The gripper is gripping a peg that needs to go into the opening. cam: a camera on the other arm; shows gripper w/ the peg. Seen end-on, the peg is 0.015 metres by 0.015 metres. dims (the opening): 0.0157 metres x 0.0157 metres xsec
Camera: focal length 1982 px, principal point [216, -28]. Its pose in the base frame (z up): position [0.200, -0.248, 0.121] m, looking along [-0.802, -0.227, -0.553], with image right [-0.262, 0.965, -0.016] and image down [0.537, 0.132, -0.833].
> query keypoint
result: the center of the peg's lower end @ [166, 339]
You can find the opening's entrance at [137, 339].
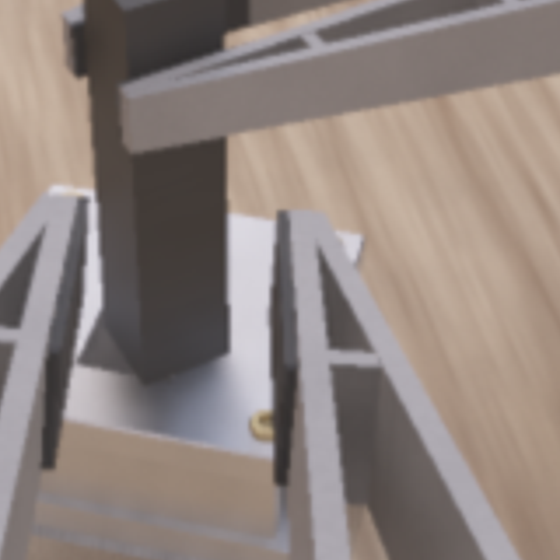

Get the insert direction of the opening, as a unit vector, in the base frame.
[0.00, 0.00, -1.00]
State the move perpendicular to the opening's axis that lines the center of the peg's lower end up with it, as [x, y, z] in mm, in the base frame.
[-0.2, -4.9, 0.0]
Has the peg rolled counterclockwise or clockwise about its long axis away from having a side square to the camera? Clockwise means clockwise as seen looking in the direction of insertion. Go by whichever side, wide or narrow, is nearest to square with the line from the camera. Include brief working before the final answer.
Across its leading end, its midline runs from [123, 355] to [209, 324]
Square to the camera, that would run from [118, 341] to [214, 337]
So it's rolled about 24° counterclockwise
Answer: counterclockwise
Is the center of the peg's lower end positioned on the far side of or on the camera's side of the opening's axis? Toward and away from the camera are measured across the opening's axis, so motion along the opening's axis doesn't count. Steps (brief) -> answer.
Leading end at [166, 339], opening at [137, 339]
Gap along the axis ≈ 1.3 mm
Pushed straight in, it lands at [166, 345]
Its miss has a component of 7.9 px towards the camera
Scale that way ≈ 4.48 px/mm
Offset = 7.9 / 4.48 = 1.8 mm
Answer: camera's side
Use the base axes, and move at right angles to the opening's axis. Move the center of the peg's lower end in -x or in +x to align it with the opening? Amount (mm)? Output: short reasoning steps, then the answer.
Move right ≈ -4.6 mm, along [-0.32, 0.95, 0.00]
Move away from the camera ≈ 1.8 mm, along [-0.95, -0.32, 0.00]
x: -4.6 × -0.32 + 1.8 × -0.95 = -0.2 mm
Answer: -x, 0.2 mm
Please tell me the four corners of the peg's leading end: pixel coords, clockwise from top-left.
[103, 325], [188, 295], [230, 353], [143, 386]
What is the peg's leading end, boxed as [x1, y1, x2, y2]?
[103, 295, 230, 386]
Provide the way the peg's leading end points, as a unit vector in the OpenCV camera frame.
[0.02, 0.83, 0.55]
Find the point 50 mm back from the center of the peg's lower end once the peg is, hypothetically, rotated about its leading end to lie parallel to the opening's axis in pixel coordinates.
[156, 84]
